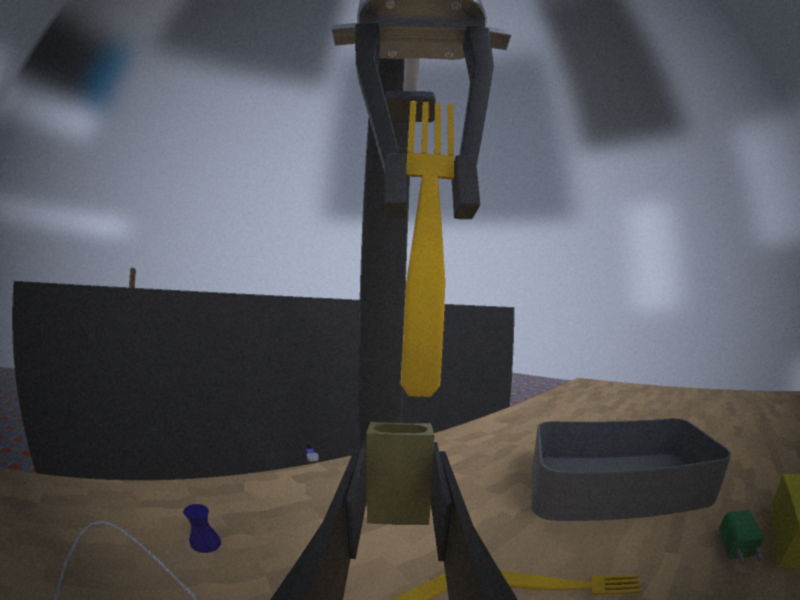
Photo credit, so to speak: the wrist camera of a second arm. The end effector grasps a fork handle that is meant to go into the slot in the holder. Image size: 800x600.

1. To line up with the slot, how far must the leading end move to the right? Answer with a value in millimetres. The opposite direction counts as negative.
-6

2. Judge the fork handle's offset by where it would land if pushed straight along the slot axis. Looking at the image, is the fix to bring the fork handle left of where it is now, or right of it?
The fix is to bring it left.

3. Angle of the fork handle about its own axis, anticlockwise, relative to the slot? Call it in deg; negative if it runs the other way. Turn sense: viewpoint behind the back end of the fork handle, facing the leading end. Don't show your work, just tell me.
0

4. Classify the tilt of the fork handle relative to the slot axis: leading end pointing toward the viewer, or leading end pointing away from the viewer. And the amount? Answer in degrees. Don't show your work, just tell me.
away, 1°

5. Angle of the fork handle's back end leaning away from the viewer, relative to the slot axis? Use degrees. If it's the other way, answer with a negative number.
-1

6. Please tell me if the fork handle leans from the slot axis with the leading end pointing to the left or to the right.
left

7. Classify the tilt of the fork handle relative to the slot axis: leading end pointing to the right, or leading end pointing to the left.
left

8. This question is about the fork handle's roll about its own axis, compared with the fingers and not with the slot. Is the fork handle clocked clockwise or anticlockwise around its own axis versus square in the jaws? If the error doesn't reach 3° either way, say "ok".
ok
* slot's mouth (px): (400, 428)
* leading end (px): (419, 395)
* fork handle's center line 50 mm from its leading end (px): (427, 255)
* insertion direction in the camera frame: [-0.03, 0.99, -0.11]
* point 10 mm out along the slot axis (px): (401, 402)
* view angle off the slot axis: 73°
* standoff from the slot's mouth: 13 mm
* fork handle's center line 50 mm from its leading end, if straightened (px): (422, 256)
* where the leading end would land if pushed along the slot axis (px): (418, 430)
